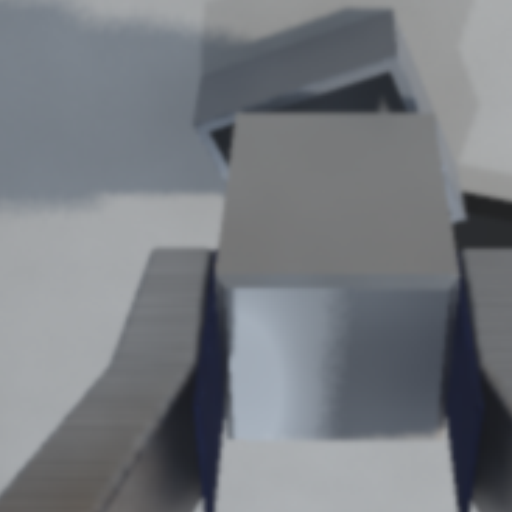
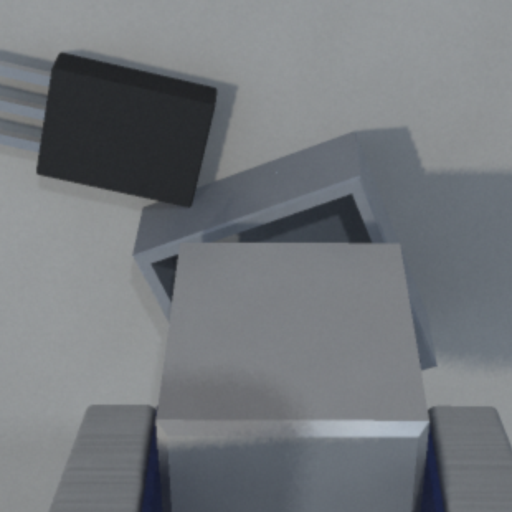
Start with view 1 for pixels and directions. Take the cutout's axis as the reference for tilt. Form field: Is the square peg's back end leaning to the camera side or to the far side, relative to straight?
The back end leans 2° to the camera side.
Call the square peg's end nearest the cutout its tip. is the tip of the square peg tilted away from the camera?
yes
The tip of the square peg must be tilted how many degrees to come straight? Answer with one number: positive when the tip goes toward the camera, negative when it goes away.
+2°
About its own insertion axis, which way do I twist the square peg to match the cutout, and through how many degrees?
Counterclockwise, through 22 degrees.
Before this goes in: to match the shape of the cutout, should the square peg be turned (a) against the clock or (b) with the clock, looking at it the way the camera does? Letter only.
a
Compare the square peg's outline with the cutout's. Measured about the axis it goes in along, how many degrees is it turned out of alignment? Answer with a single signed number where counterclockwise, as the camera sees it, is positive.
-22 degrees
